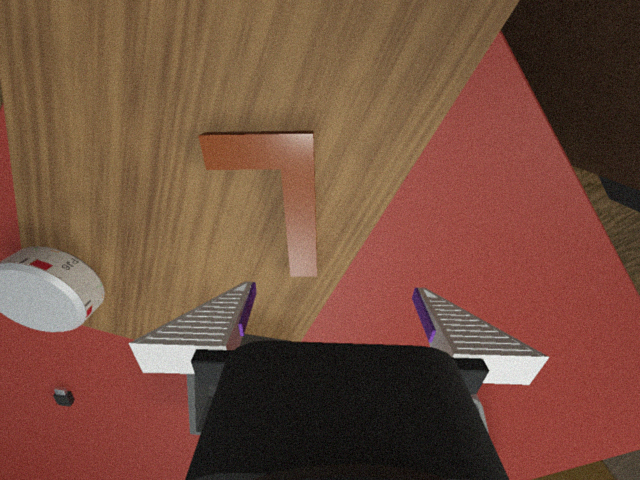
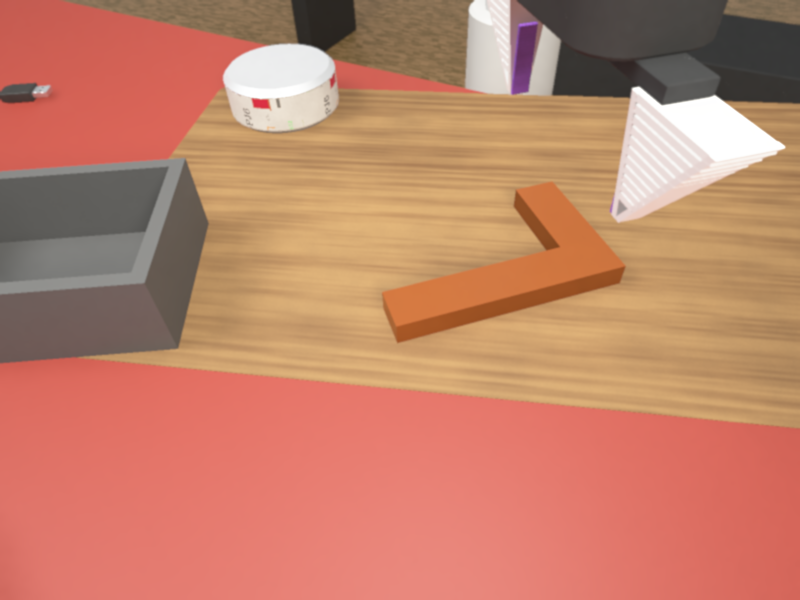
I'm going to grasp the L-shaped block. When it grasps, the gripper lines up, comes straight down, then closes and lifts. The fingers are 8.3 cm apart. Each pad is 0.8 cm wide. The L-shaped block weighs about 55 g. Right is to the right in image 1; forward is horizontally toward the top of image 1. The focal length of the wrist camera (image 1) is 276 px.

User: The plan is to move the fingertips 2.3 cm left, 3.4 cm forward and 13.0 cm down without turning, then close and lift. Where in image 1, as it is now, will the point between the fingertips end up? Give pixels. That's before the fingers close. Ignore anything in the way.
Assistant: (304, 159)

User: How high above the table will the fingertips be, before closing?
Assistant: -2.2 cm

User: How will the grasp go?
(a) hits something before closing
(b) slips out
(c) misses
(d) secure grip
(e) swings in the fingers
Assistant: a

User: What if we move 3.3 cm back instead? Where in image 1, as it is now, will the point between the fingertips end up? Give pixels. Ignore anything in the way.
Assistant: (333, 332)

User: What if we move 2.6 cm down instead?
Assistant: (333, 261)

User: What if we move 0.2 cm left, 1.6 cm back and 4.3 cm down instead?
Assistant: (328, 266)

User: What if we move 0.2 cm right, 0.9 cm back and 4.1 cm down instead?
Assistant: (335, 258)

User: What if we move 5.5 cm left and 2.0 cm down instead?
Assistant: (241, 266)

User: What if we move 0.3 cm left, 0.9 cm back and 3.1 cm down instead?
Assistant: (327, 267)

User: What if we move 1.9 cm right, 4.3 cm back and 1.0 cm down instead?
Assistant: (361, 330)

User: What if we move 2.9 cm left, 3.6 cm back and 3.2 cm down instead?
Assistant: (290, 298)
